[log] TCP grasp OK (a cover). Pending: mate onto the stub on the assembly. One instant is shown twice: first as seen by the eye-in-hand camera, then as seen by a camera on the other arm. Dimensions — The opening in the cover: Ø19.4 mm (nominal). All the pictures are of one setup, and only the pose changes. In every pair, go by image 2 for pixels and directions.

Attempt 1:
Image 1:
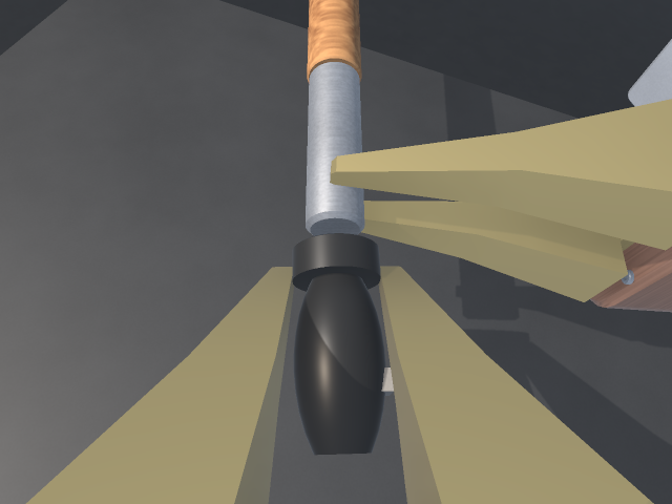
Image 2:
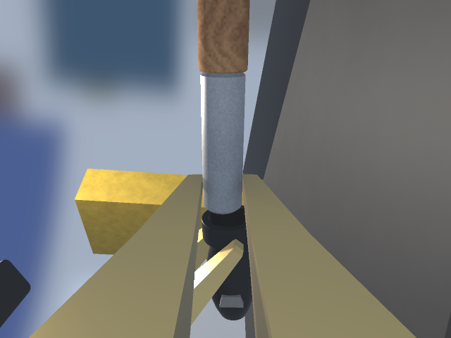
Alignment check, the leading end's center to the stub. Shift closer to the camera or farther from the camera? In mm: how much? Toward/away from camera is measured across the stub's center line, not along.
Farther, 0.3 mm

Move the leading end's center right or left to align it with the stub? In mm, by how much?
Left, 3.0 mm

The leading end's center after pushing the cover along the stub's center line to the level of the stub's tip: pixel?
(228, 206)

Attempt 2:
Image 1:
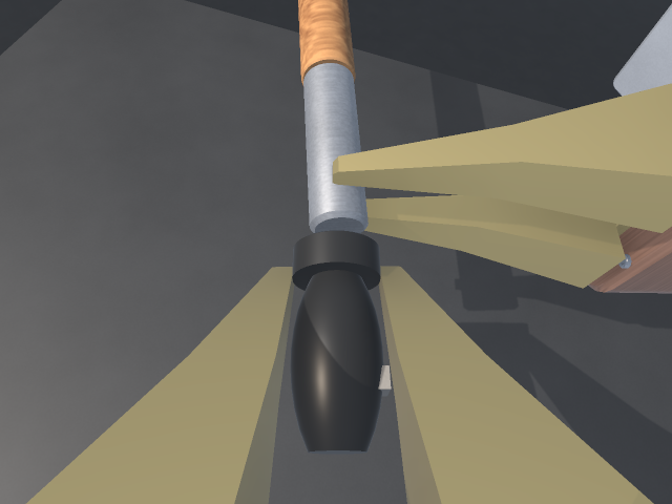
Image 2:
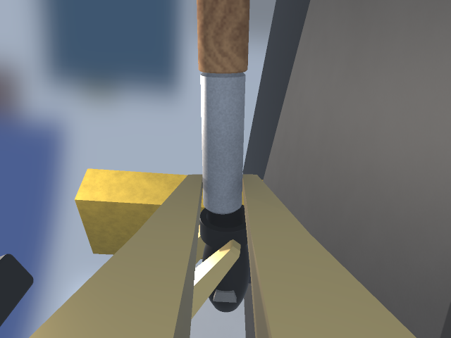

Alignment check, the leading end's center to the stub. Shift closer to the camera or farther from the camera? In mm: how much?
Closer, 1.2 mm

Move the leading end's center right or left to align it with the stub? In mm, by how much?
Left, 2.0 mm

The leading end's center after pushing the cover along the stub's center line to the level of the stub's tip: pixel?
(226, 204)

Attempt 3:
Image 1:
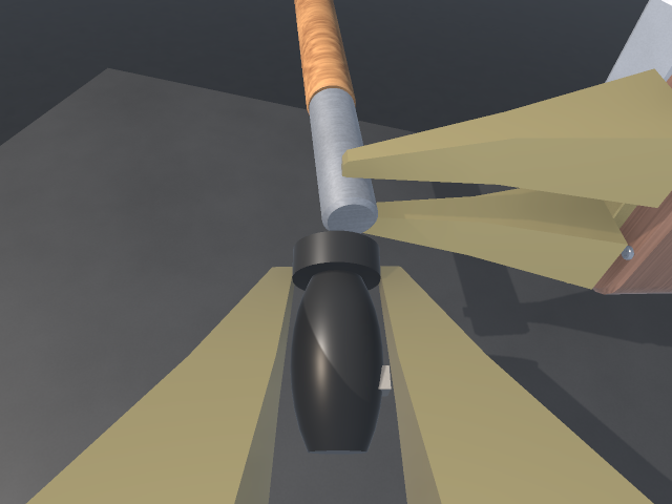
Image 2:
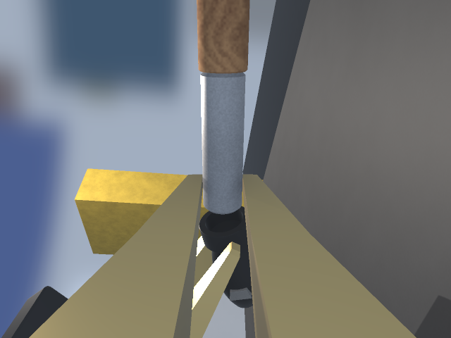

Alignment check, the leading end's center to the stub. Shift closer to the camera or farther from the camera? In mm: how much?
Closer, 5.8 mm

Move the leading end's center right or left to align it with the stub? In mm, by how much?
Left, 0.8 mm

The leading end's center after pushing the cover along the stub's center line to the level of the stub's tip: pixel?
(224, 200)

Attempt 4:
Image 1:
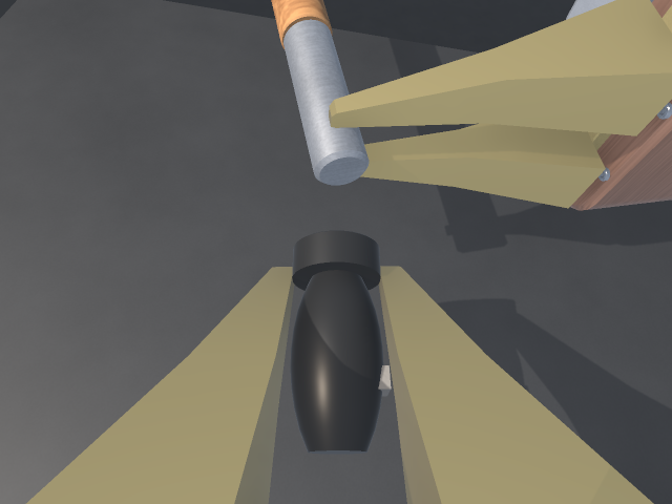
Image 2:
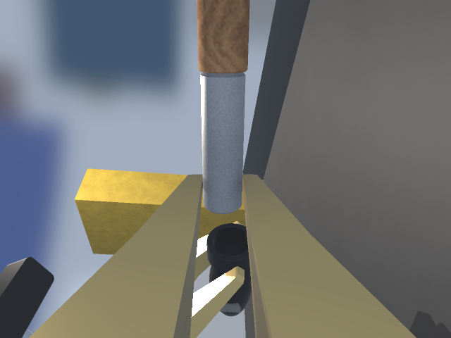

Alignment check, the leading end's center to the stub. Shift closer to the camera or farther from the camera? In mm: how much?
Closer, 7.1 mm

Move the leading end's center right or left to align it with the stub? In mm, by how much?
Left, 4.7 mm

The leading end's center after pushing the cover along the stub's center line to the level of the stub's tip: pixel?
(232, 198)

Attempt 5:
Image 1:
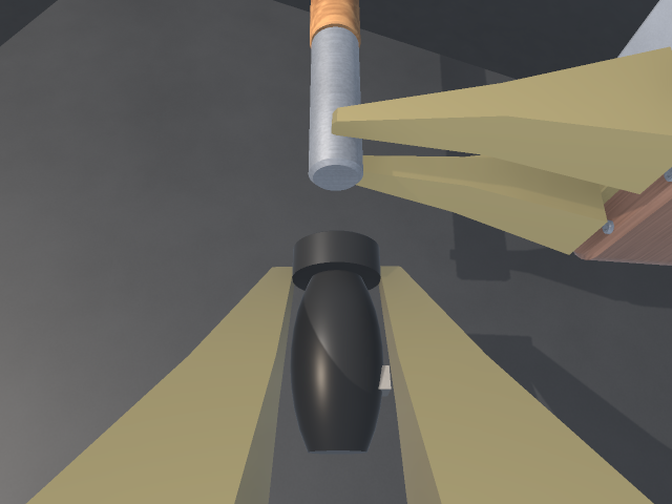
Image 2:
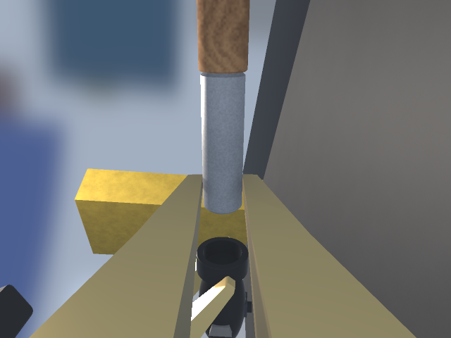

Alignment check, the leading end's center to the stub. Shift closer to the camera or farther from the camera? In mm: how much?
0.0 mm

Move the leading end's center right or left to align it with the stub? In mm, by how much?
0.0 mm

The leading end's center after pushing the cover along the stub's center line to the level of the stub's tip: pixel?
(222, 206)
